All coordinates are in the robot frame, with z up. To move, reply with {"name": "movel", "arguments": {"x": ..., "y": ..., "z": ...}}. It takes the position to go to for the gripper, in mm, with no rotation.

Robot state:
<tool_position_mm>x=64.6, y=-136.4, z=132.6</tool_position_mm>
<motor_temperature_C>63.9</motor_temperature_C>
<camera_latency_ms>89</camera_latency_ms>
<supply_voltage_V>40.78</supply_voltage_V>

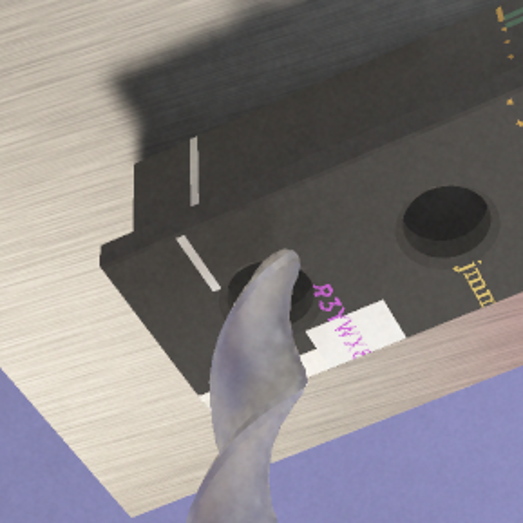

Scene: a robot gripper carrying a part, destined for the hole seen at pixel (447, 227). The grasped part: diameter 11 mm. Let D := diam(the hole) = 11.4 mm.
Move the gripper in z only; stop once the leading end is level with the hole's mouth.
{"name": "movel", "arguments": {"x": 64.6, "y": -136.4, "z": 120.2}}
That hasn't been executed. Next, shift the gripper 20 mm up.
{"name": "movel", "arguments": {"x": 64.6, "y": -136.4, "z": 152.6}}
